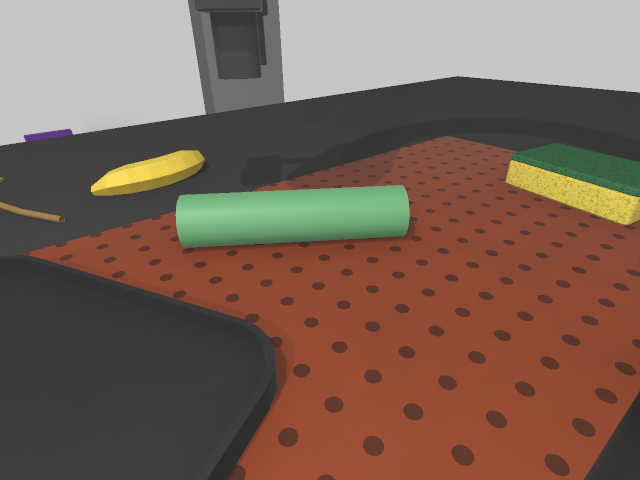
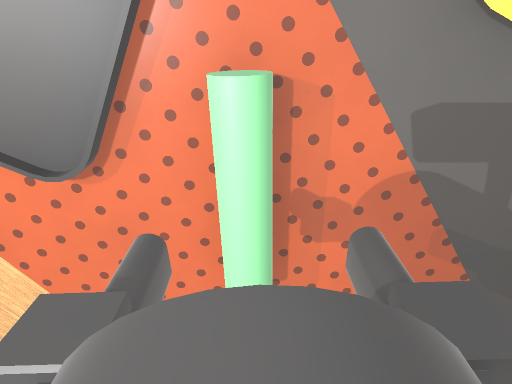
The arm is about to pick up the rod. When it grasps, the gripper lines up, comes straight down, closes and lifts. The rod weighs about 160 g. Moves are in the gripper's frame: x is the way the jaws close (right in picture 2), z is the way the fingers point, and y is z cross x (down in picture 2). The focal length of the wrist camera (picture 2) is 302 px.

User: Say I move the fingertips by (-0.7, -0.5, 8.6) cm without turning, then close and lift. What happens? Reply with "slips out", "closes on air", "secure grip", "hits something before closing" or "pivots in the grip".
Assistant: slips out

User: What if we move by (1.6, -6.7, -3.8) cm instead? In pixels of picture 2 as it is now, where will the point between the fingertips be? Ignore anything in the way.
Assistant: (354, 62)

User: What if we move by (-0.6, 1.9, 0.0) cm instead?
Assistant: (244, 295)

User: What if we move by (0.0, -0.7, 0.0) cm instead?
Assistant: (257, 240)

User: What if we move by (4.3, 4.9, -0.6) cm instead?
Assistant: (362, 355)
